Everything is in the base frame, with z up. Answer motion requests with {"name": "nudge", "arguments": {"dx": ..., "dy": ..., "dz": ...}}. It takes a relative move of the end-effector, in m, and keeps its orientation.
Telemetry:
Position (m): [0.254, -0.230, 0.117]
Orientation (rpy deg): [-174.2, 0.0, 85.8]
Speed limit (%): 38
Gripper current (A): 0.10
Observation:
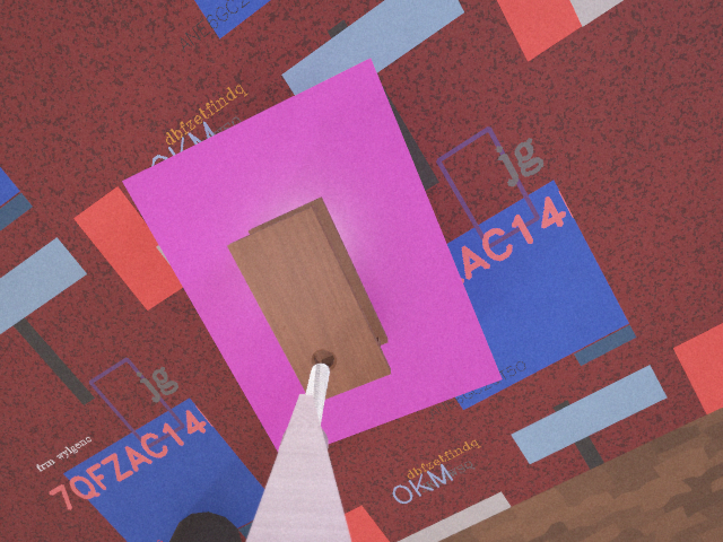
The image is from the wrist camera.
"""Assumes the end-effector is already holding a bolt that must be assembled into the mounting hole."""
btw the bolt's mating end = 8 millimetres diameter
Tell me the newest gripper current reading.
0.10 A
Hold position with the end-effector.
{"name": "nudge", "arguments": {"dx": 0.000, "dy": 0.000, "dz": 0.000}}
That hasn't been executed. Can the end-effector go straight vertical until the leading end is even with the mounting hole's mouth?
{"name": "nudge", "arguments": {"dx": 0.000, "dy": 0.000, "dz": -0.009}}
